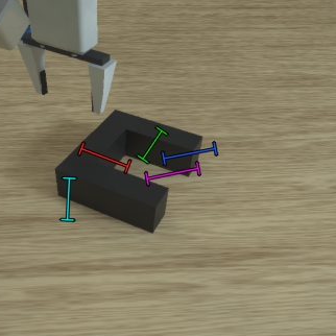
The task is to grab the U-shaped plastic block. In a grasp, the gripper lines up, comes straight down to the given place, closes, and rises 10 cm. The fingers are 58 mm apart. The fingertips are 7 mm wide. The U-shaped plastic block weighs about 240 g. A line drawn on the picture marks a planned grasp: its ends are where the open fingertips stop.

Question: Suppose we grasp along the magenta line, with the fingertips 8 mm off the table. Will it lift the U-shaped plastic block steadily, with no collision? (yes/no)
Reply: no
